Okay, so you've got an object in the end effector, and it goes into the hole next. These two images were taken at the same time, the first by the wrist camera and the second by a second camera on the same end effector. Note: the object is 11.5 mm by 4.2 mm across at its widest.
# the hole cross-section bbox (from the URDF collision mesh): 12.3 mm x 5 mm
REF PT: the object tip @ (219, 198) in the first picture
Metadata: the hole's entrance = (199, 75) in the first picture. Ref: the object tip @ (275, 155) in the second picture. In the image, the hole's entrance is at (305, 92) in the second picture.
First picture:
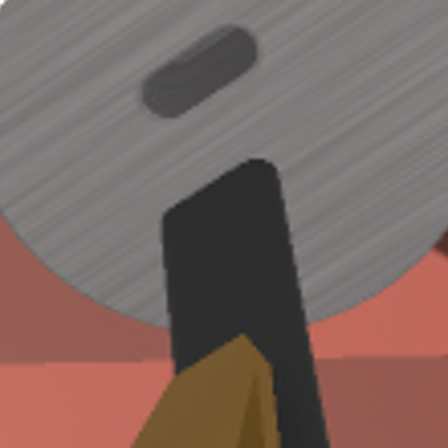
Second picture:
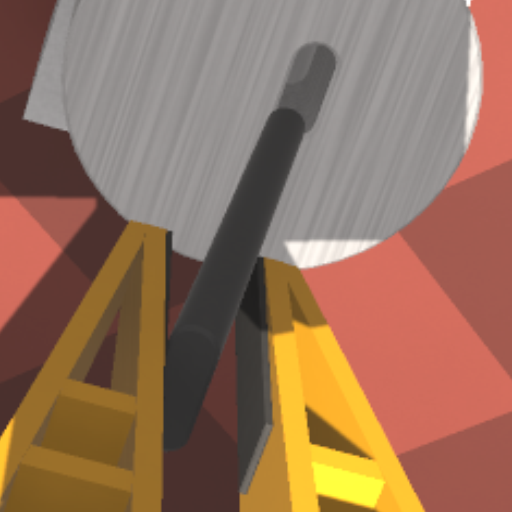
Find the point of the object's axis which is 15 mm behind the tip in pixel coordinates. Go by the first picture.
(235, 314)

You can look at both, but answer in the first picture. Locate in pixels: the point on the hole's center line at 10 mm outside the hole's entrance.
(194, 118)

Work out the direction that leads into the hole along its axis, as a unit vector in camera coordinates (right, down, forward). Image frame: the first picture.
[-0.02, -0.27, 0.96]

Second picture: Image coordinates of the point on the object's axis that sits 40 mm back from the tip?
(193, 352)

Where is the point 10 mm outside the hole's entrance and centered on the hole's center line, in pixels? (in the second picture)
(310, 132)

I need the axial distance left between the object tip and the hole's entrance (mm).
18.3 mm

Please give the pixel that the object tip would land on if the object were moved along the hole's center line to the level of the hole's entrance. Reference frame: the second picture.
(269, 80)

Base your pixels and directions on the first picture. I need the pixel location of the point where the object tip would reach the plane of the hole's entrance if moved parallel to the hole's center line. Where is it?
(226, 113)

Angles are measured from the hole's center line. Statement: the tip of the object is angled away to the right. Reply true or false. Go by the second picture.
true

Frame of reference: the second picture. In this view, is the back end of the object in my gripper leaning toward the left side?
Yes

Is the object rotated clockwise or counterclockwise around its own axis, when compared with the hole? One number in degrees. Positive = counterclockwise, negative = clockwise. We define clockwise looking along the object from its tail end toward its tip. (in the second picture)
0

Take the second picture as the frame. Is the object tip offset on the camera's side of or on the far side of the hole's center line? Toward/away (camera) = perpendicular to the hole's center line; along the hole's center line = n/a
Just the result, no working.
Camera's side

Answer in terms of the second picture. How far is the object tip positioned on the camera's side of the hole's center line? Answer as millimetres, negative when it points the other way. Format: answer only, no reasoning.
2.0

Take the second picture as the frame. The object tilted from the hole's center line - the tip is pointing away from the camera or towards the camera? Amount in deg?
Away, 6°

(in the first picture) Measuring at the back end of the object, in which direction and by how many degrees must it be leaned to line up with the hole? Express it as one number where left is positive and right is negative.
+8°

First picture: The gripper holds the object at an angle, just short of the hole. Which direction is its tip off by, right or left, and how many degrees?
Left, 8 degrees
